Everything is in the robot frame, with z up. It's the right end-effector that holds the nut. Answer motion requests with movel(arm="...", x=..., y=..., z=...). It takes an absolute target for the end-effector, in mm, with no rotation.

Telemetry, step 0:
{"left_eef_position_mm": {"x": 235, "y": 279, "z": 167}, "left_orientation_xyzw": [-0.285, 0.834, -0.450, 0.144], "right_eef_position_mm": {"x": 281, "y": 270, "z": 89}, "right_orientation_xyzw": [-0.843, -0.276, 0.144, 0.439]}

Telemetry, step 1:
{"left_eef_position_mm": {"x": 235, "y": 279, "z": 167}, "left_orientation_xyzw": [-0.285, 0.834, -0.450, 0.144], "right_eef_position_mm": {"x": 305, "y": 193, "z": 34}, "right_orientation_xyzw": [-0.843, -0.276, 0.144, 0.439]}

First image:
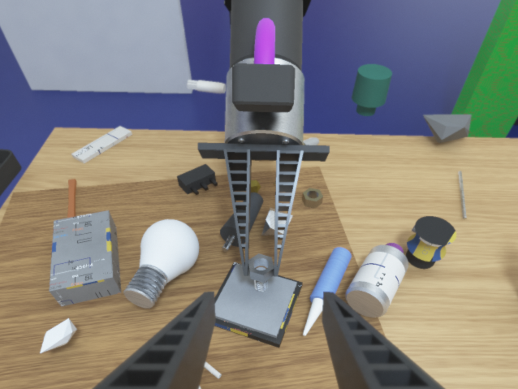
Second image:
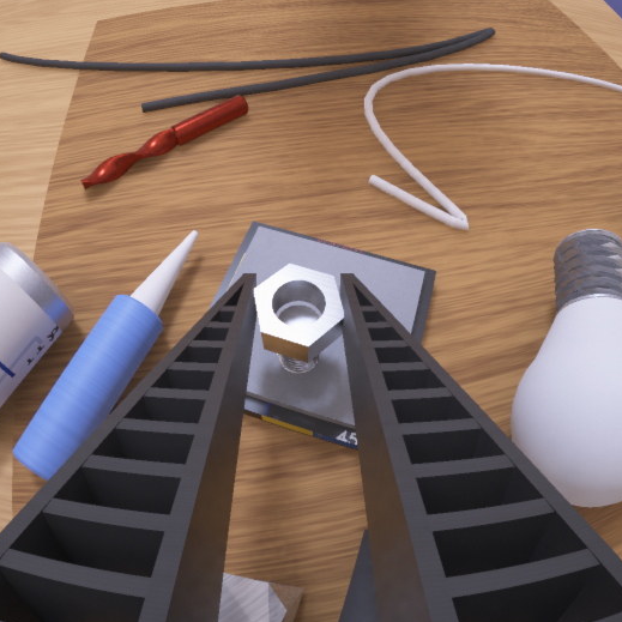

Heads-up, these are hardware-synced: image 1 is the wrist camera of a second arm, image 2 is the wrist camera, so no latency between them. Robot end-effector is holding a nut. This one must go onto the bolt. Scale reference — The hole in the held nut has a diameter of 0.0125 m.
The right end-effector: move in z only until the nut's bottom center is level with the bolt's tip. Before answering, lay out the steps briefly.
Now at {"x": 305, "y": 193, "z": 34}
Move by {"x": 0, "y": 0, "z": -1}
x: 305 + 0 = 305
y: 193 + 0 = 193
z: 34 - 1 = 33
Answer: movel(arm="right", x=305, y=193, z=33)

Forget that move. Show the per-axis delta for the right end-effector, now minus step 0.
{"x": 24, "y": -77, "z": -55}

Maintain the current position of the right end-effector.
movel(arm="right", x=305, y=193, z=34)
